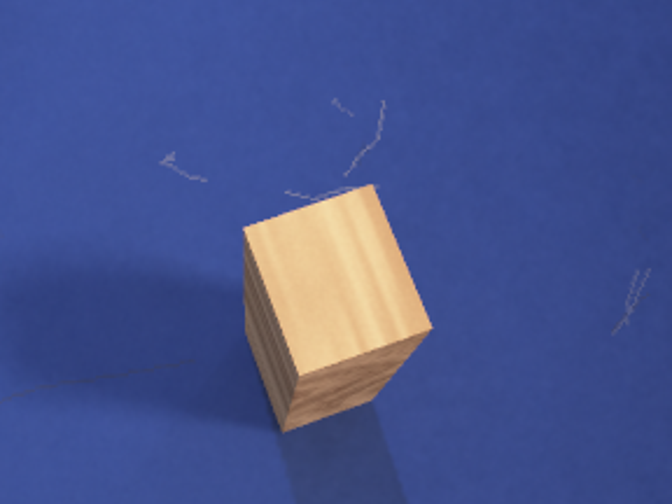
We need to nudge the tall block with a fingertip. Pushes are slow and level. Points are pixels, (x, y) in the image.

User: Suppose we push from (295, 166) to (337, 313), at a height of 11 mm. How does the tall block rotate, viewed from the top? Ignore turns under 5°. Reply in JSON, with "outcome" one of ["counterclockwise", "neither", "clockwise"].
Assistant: {"outcome": "clockwise"}
